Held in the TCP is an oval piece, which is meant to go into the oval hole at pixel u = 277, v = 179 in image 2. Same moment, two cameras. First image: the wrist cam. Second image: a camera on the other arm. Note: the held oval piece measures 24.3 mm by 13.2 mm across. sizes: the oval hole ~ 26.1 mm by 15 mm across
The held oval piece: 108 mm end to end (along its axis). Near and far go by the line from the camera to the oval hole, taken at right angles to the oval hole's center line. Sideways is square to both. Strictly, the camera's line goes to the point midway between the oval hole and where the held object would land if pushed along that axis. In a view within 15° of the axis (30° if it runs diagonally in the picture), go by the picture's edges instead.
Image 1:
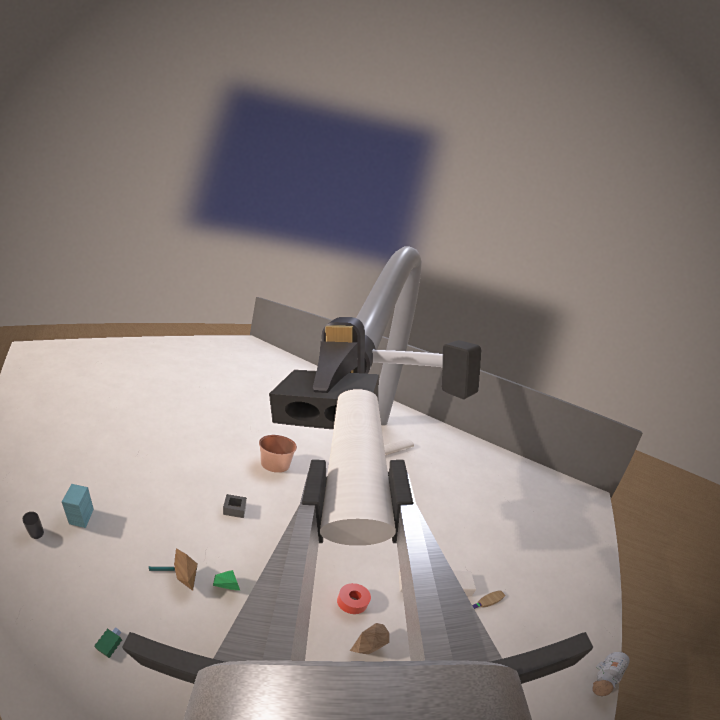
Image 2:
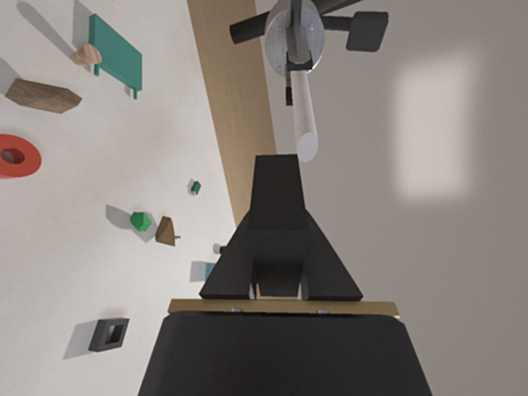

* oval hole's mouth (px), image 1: x=342, y=414
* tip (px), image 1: x=357, y=399
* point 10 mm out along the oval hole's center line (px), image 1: x=339, y=421
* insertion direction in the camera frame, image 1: [0.17, -0.31, 0.94]
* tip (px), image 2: x=307, y=148
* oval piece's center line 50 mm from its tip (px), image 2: x=301, y=104
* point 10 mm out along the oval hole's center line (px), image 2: x=277, y=170
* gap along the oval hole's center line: 15 mm
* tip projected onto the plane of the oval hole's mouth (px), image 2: x=310, y=162
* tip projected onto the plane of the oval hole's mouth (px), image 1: x=361, y=390
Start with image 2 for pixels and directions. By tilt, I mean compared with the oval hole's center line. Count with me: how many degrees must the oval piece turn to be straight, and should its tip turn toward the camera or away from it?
9.4 degrees, toward the camera.
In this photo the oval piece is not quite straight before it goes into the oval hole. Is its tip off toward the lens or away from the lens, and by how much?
Away from the lens, 9.4°
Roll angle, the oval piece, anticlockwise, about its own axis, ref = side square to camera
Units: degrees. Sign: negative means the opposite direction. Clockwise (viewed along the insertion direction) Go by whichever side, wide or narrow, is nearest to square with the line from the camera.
11.3
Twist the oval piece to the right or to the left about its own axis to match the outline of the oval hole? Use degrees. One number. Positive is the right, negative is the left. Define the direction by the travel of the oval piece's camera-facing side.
0.0
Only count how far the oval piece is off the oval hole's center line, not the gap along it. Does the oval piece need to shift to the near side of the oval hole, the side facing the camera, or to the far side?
far
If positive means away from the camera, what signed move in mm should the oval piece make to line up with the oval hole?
+10 mm
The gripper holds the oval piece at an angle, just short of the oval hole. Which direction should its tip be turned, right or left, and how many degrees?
Right, 2.1 degrees
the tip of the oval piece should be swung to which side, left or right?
right
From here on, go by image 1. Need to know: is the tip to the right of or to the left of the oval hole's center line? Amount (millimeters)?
right, 5 mm
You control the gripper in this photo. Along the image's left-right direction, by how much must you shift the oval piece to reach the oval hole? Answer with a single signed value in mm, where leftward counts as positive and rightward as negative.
+5 mm
